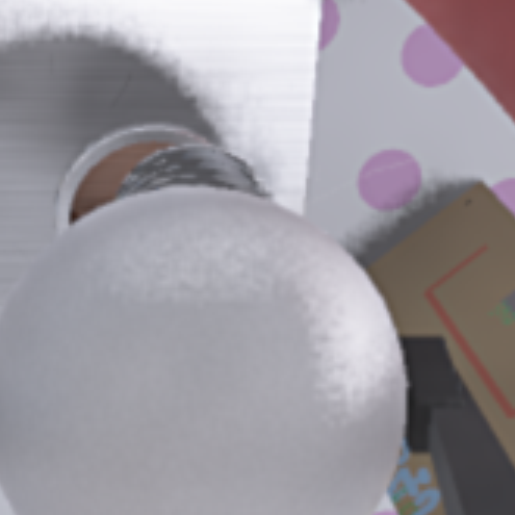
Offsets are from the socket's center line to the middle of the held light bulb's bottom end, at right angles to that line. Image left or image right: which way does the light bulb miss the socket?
Image right

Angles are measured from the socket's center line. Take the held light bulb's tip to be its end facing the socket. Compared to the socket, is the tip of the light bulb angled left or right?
Right.

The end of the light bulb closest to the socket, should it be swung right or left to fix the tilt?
It should be swung left.

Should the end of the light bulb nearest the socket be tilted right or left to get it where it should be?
left

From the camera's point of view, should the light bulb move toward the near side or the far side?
Toward the far side.
